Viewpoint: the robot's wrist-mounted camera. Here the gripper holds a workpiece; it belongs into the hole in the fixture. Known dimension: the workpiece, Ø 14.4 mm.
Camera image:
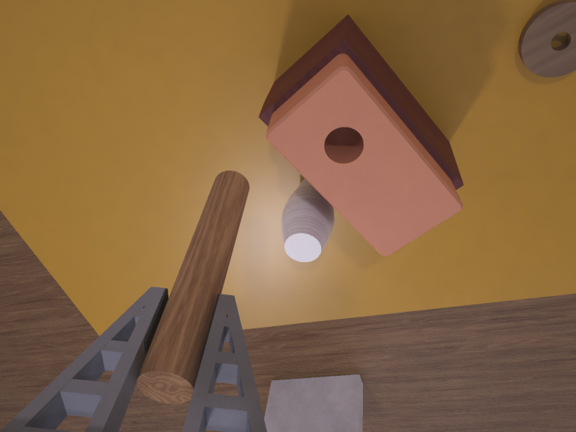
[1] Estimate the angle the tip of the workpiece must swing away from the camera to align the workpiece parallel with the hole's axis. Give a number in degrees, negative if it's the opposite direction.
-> +5
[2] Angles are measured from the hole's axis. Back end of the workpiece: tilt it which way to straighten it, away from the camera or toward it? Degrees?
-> Toward the camera, 5°
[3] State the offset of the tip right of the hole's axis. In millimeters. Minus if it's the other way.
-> -41.4
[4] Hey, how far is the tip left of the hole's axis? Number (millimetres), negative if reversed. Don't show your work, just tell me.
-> +41.4
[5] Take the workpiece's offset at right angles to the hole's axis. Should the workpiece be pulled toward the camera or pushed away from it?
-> pulled
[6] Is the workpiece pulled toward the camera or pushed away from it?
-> pushed
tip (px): (231, 185)
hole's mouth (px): (343, 145)
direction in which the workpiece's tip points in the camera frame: [0.08, -0.61, 0.79]
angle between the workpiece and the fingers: 4°
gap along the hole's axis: 6.8 mm
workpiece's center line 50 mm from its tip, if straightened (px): (203, 261)
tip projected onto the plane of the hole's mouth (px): (234, 178)
